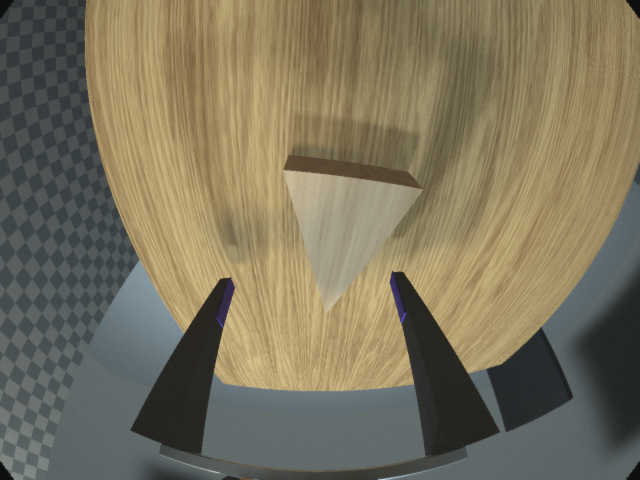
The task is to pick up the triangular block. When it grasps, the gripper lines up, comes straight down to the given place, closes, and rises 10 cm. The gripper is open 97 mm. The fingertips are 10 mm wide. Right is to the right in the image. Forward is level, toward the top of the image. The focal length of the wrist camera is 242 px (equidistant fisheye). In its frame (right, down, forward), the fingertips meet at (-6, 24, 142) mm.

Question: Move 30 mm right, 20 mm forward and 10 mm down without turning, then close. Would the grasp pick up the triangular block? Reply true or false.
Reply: true
